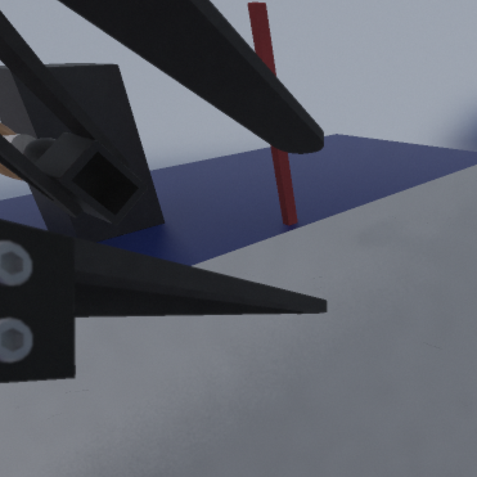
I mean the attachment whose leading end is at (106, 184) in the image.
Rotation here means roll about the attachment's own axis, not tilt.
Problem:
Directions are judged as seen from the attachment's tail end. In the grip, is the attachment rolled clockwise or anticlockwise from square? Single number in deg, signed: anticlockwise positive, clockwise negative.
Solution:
-5

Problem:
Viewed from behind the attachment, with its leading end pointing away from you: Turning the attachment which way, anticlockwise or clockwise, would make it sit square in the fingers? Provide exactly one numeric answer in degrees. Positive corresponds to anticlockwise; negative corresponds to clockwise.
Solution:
5

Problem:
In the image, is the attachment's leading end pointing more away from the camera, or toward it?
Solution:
Toward

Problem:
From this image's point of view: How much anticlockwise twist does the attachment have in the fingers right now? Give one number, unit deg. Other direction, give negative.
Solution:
5
